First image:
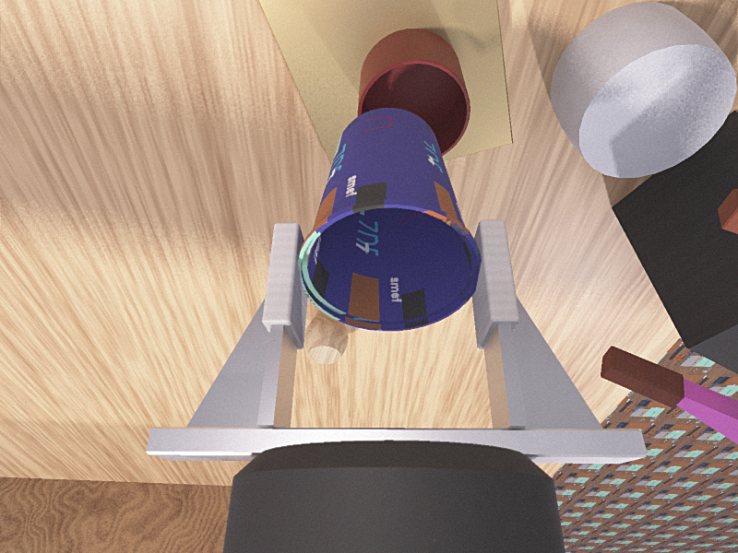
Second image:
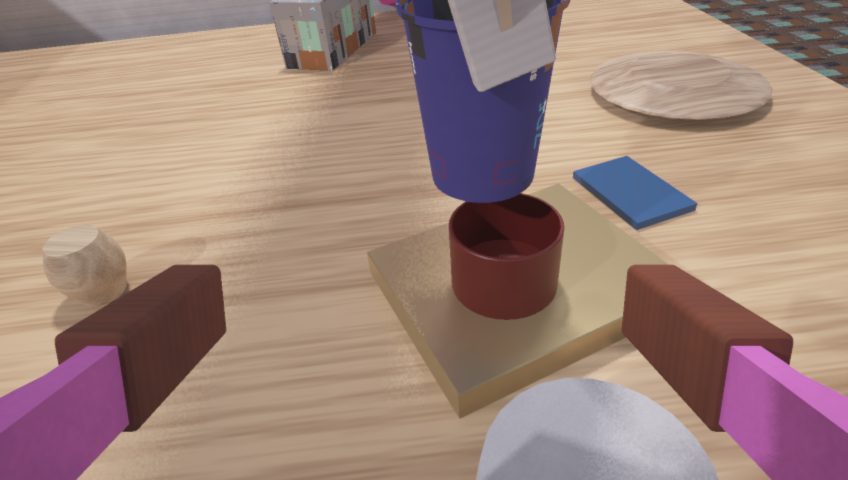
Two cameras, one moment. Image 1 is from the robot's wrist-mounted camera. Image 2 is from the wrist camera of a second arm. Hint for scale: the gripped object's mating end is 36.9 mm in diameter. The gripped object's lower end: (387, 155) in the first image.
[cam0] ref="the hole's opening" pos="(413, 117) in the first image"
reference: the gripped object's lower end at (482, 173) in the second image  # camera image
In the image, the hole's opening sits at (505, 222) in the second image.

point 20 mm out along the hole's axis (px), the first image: (415, 145)
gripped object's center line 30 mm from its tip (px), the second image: (482, 96)
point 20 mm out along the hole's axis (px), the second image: (506, 177)
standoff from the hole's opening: 0.0165 m
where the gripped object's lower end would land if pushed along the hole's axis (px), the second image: (482, 210)
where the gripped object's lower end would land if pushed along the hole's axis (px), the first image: (387, 132)
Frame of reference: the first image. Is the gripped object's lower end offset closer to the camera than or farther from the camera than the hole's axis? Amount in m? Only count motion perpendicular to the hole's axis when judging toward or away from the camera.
farther, 0.0054 m
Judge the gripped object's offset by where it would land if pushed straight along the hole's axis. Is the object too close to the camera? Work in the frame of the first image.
No.
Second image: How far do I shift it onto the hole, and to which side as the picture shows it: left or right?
8.5 mm to the right
